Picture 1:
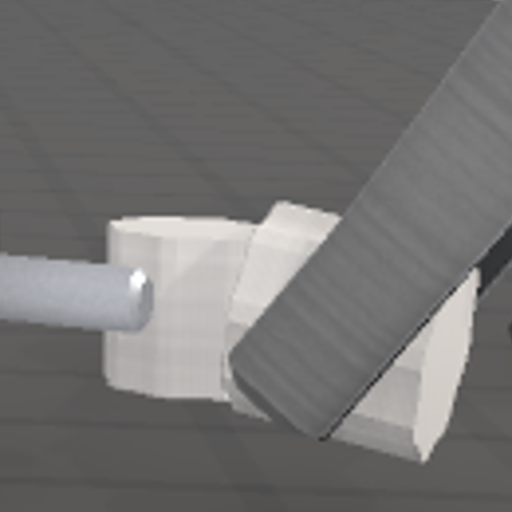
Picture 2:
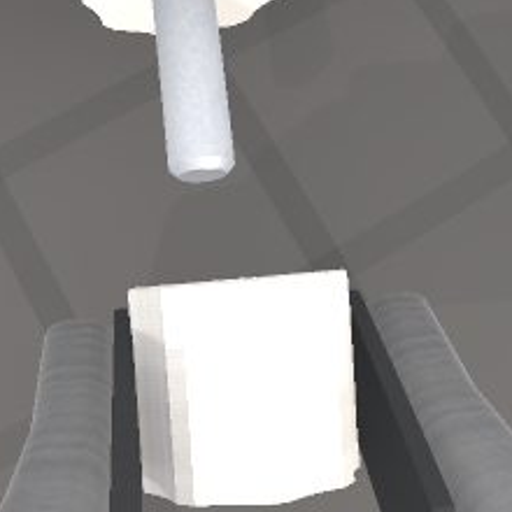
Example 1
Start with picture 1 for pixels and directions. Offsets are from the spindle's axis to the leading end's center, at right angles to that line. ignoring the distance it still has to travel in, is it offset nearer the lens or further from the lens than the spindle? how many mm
further from the lens, 2.5 mm
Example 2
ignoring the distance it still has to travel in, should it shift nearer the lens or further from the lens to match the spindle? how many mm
nearer the lens, 2.5 mm
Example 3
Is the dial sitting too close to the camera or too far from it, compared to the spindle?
Too far
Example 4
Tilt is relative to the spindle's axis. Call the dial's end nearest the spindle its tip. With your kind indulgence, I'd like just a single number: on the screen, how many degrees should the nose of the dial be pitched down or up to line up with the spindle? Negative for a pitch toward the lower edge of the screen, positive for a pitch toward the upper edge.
-8.9°
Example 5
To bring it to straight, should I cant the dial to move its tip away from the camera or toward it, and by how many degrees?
Tip away from the camera, 1.8°
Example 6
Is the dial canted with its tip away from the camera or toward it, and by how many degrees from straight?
Tip toward the camera, 1.8°
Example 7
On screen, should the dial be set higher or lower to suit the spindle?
lower
